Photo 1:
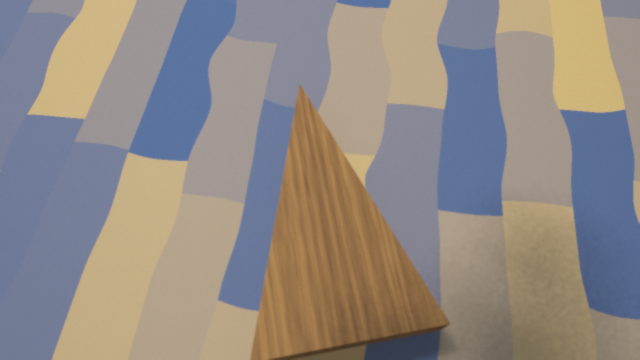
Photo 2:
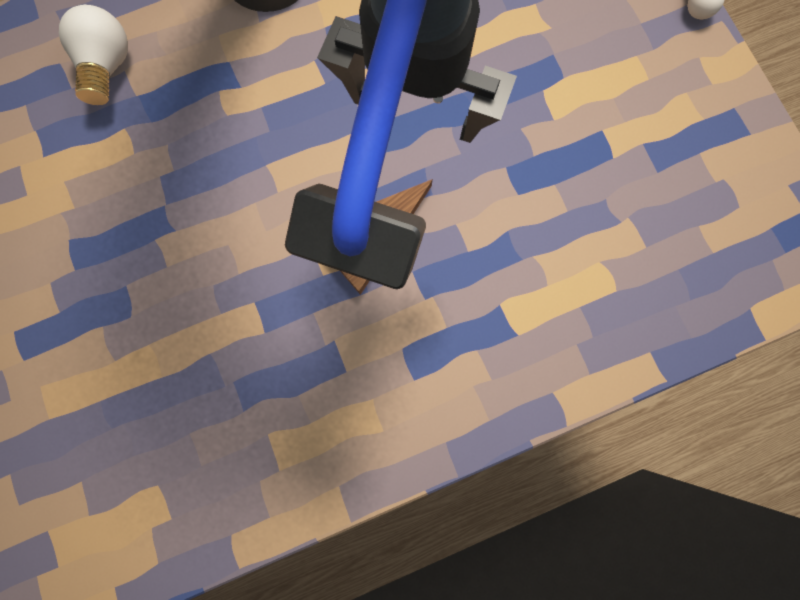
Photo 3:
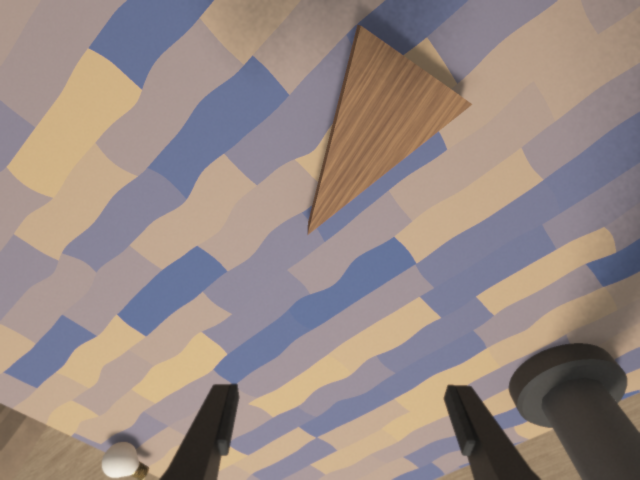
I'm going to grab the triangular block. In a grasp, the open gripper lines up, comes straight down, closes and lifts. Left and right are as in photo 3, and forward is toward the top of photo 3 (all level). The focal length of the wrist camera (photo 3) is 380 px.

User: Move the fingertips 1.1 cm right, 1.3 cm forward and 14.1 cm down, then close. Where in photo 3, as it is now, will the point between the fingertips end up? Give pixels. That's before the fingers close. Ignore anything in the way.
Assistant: (345, 172)

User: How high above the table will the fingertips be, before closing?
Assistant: 0.9 cm

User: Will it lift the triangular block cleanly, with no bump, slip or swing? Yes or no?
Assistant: Yes

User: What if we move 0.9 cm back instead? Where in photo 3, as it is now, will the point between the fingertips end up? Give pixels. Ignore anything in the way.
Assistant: (341, 409)

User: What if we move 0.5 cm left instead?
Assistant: (325, 390)

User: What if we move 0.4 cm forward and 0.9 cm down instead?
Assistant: (341, 356)

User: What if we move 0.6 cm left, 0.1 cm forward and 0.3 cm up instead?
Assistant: (322, 398)

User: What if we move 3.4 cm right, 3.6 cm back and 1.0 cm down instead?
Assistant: (429, 429)

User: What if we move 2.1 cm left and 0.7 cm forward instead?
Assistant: (269, 375)

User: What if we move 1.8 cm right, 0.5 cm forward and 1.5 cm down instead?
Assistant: (395, 339)

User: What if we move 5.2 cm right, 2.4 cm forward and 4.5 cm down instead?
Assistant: (477, 240)
